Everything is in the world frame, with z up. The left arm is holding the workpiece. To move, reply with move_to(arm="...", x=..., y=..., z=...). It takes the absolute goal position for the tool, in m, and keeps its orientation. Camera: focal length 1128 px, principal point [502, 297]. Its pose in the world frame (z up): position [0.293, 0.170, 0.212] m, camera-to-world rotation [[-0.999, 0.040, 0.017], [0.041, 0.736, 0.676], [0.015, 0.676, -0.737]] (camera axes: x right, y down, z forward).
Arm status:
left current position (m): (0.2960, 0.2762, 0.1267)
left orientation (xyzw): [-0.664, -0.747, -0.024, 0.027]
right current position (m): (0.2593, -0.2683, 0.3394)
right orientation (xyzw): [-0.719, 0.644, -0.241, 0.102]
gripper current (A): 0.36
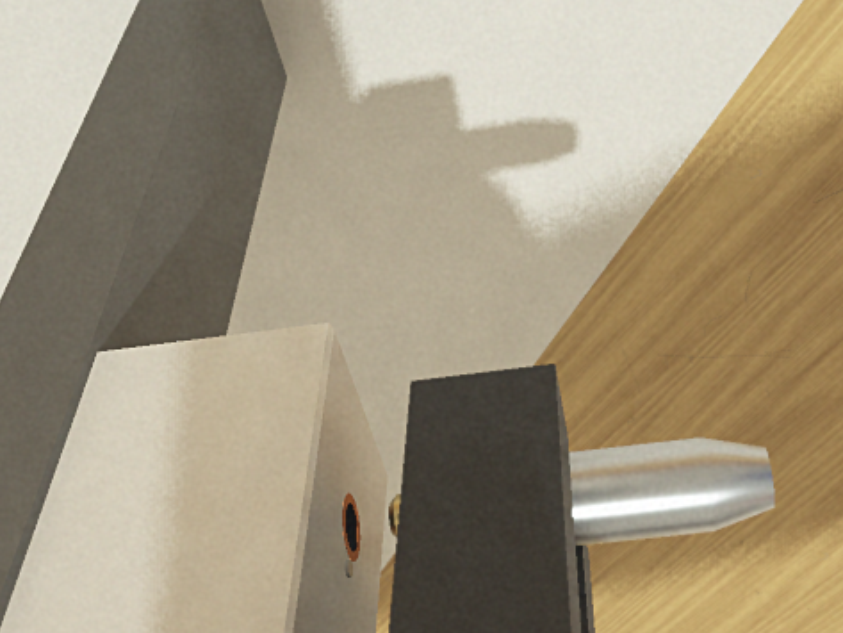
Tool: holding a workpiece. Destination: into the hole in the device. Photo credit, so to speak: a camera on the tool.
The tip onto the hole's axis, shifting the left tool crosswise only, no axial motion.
move_to(arm="left", x=0.2960, y=0.2762, z=0.1273)
